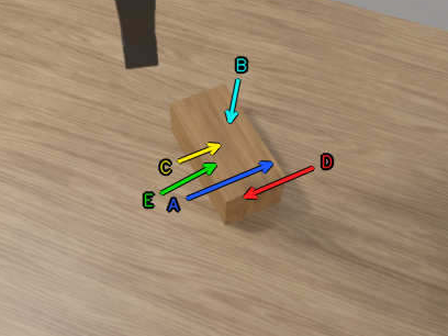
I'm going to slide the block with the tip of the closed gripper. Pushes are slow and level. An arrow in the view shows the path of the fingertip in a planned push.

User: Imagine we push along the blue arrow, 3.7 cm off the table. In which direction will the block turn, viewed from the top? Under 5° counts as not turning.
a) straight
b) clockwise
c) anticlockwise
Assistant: c
